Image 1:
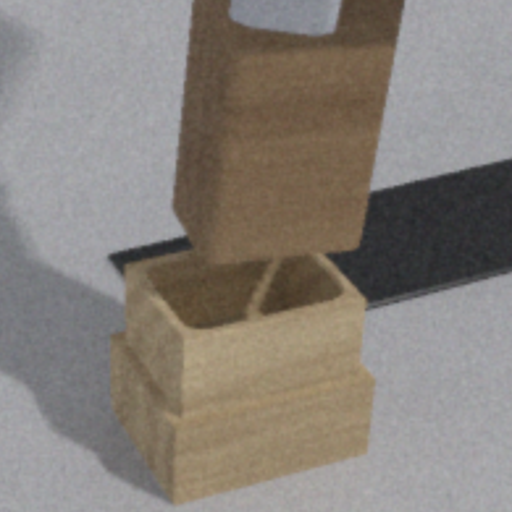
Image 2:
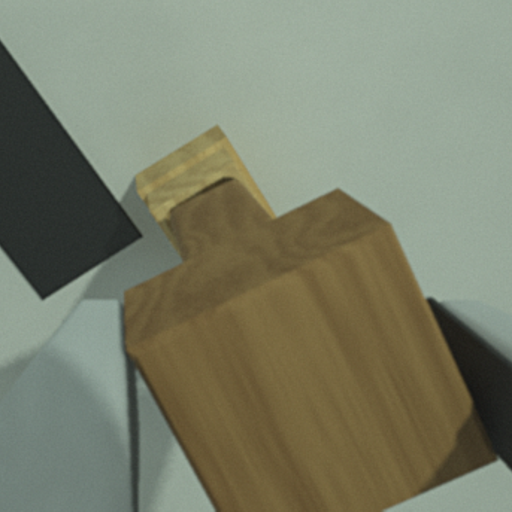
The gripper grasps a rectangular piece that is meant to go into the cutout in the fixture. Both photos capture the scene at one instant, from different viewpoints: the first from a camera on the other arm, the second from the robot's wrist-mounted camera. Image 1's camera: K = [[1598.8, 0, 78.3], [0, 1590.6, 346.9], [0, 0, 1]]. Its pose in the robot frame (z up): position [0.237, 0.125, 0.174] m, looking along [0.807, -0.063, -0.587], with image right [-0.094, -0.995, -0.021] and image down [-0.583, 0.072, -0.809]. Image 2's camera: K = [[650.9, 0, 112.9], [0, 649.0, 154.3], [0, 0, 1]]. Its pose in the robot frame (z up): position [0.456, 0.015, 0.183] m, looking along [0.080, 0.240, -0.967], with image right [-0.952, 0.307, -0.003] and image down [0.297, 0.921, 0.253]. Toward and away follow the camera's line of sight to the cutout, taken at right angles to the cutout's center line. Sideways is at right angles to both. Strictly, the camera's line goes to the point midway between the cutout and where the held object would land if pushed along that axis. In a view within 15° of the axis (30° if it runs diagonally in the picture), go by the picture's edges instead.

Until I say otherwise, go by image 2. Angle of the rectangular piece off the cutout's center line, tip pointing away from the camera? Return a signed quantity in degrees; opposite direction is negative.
4
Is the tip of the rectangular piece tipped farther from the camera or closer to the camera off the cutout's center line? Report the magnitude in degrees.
Farther, 4°
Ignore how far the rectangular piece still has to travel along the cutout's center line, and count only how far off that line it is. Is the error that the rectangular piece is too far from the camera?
No
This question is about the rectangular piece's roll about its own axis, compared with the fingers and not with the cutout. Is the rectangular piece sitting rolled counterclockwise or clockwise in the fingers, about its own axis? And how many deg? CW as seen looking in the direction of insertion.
Counterclockwise, 27°
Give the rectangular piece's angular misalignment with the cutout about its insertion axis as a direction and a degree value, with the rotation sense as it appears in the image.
clockwise 6 deg
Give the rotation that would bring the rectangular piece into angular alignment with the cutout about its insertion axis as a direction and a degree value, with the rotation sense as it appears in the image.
anticlockwise 6 deg
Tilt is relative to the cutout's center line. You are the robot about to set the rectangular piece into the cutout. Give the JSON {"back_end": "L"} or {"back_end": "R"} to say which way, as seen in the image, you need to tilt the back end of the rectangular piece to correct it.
{"back_end": "L"}
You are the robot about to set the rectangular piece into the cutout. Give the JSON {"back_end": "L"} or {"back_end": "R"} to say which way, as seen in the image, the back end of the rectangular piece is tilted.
{"back_end": "R"}
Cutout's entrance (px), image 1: (243, 280)
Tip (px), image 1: (264, 224)
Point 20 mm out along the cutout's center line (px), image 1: (248, 172)
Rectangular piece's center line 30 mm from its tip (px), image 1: (289, 52)
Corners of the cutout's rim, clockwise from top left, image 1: (141, 266), (292, 232), (349, 294), (190, 331)
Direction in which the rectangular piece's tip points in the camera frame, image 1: [-0.05, 0.80, 0.60]
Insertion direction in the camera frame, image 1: [0.02, 0.81, 0.59]
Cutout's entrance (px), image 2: (224, 238)
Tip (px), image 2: (226, 243)
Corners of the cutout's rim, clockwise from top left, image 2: (161, 215), (231, 173), (286, 260), (218, 299)
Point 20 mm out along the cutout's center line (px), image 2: (239, 272)
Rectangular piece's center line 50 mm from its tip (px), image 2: (280, 342)
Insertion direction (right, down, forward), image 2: [0.00, -0.25, 0.97]
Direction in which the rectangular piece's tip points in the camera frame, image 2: [0.00, -0.18, 0.98]
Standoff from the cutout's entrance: 10 mm
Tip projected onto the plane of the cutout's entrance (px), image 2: (220, 227)
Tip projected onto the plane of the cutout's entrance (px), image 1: (261, 277)
